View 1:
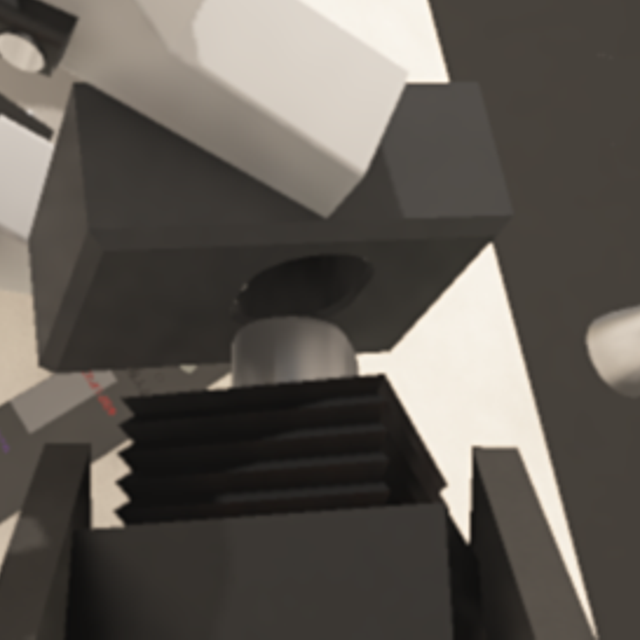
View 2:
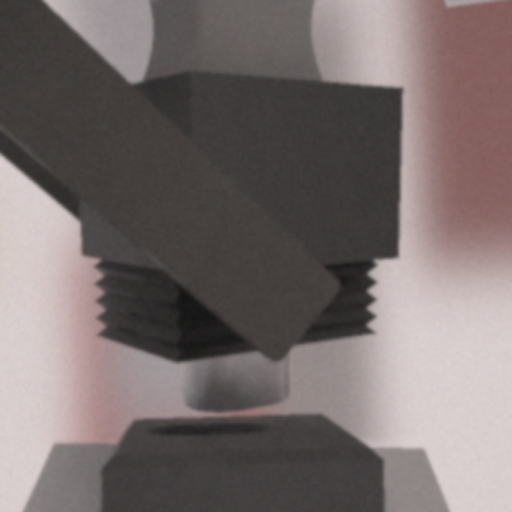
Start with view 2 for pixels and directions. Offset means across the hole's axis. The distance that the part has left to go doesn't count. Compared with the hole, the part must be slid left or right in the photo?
Left
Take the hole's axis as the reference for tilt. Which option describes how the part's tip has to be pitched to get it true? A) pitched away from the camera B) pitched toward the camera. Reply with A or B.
B
